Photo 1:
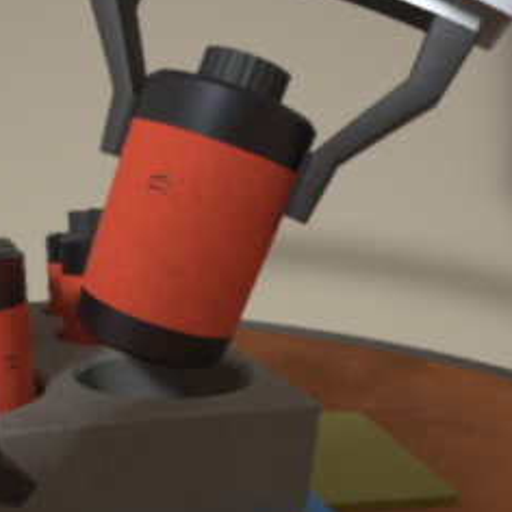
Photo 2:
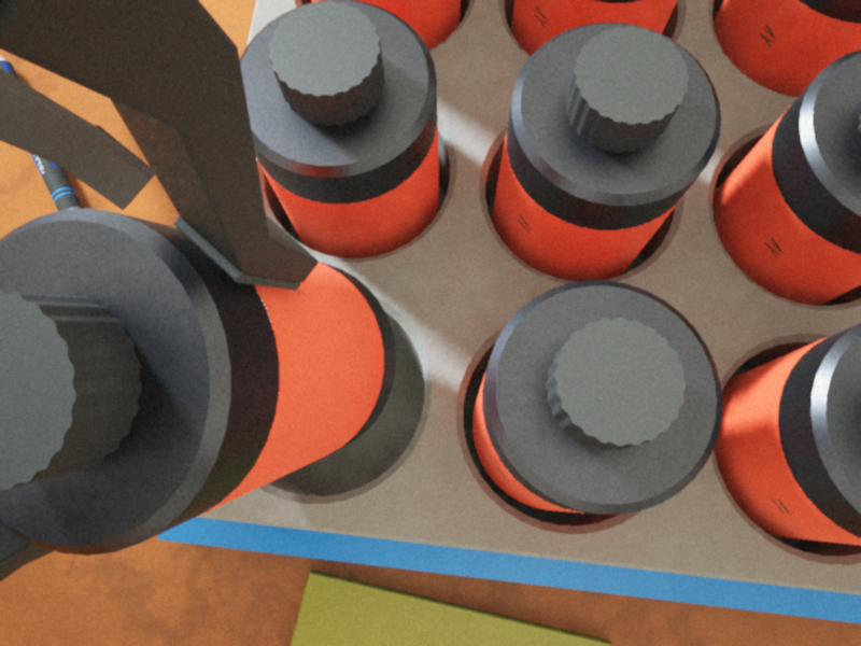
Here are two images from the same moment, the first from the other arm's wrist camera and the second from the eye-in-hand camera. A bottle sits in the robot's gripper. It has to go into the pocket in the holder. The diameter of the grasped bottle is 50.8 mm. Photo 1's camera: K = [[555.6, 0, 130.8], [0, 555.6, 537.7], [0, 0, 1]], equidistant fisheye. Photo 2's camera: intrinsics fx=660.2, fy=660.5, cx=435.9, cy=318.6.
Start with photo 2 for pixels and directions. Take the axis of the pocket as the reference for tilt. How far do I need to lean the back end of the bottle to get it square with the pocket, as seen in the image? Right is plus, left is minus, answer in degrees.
13°
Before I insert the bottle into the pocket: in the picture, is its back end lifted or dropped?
Dropped
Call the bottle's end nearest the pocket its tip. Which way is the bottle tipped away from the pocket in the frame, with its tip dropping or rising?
rising
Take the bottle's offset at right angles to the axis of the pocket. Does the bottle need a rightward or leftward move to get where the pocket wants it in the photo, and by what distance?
Rightward, 2 mm
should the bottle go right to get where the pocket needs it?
yes
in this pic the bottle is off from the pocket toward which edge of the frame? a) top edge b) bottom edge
a
